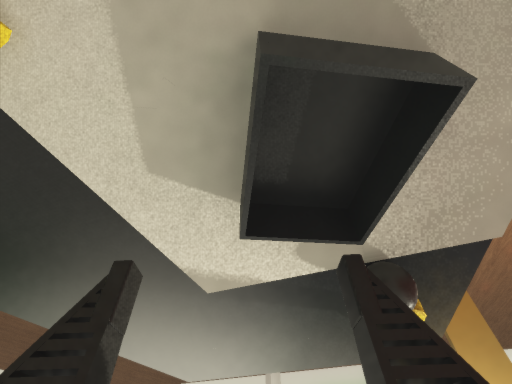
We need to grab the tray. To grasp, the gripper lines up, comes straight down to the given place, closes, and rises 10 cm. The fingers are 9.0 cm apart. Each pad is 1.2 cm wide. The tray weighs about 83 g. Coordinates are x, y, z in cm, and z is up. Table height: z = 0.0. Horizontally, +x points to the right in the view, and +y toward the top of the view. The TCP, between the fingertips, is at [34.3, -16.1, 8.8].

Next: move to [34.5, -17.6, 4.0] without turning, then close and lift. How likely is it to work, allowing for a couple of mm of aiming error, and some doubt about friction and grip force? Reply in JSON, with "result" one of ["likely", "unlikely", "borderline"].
{"result": "unlikely"}

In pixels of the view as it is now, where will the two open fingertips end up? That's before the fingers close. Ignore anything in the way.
[173, 211] and [317, 207]

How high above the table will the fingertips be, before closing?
4.0 cm
